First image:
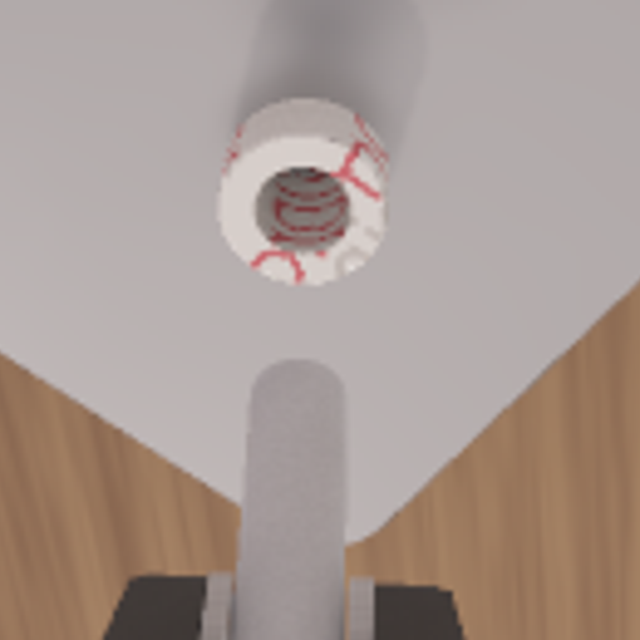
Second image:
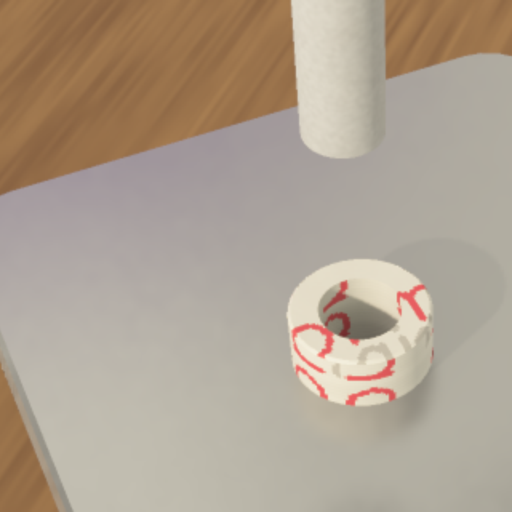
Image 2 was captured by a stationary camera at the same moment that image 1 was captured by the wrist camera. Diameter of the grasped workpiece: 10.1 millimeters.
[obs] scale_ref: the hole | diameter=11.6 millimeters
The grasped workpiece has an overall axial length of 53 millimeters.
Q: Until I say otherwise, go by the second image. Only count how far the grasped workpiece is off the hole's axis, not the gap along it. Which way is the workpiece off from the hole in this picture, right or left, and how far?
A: Left, 0.9 mm
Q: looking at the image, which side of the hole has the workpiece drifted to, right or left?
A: left
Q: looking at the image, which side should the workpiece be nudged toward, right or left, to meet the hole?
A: right
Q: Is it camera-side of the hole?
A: Yes.
